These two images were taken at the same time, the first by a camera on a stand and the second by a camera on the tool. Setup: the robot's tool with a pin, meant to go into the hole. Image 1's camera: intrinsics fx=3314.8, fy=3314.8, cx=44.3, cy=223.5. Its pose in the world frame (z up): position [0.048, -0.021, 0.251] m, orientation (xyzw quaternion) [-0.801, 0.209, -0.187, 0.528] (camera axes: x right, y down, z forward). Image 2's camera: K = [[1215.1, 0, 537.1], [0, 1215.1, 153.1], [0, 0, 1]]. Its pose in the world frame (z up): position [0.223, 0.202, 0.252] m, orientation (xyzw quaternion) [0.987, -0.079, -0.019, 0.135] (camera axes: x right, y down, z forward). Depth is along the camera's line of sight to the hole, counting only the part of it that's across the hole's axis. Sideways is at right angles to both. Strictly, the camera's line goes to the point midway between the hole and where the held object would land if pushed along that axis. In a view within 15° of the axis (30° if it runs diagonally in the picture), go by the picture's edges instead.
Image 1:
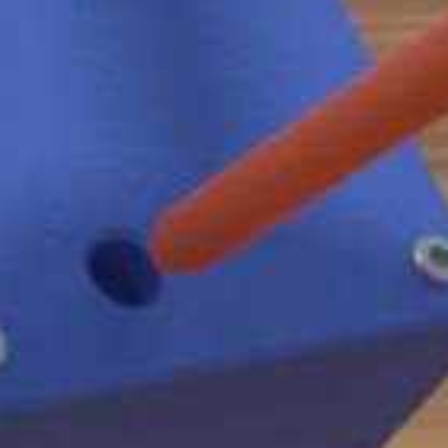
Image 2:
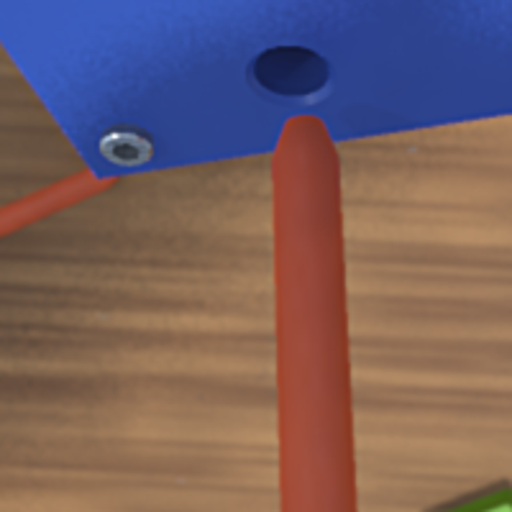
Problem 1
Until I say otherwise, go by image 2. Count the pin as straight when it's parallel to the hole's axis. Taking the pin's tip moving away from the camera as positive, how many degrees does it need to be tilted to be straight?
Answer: 13°
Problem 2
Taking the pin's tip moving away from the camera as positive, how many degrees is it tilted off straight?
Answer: -13°
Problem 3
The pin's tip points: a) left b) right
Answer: a
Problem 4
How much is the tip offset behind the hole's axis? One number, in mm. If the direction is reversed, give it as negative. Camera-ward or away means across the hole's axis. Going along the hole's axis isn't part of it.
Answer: 1
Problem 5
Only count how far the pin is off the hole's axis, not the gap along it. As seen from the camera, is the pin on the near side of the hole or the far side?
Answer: far
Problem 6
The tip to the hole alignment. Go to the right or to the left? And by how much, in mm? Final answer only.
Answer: Left, 1 mm
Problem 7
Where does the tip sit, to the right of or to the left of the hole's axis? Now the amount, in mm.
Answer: Right, 1 mm
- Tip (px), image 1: [167, 253]
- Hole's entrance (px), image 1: [128, 268]
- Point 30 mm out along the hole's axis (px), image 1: [285, 56]
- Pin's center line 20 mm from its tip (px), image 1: [295, 168]
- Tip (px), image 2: [304, 124]
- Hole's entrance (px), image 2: [291, 77]
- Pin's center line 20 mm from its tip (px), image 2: [312, 344]
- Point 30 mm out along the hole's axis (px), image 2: [272, 377]
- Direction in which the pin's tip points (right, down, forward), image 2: [-0.12, -0.90, 0.43]
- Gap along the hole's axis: 4 mm
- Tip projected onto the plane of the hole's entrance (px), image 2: [306, 87]
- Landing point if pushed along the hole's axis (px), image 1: [145, 282]
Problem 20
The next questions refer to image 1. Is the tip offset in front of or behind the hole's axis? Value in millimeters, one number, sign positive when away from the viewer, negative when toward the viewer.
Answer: 0
